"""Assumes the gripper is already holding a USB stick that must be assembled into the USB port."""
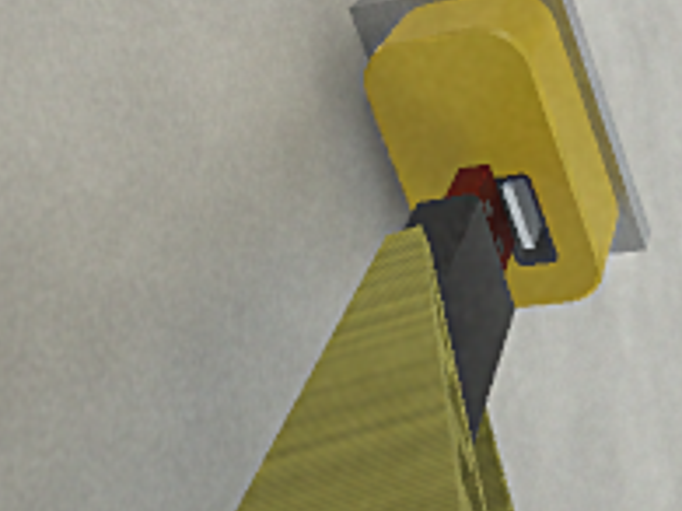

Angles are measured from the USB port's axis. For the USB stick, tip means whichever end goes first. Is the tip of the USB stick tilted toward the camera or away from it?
away

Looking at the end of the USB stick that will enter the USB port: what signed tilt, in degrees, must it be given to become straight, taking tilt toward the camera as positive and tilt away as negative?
4°

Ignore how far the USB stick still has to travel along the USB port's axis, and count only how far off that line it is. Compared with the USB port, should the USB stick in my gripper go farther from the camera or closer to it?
It should go farther from the camera.

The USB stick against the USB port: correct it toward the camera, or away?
away

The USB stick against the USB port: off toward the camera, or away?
toward the camera

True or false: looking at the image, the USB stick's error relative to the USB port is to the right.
False

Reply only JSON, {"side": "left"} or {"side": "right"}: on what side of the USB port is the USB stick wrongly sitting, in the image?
{"side": "left"}
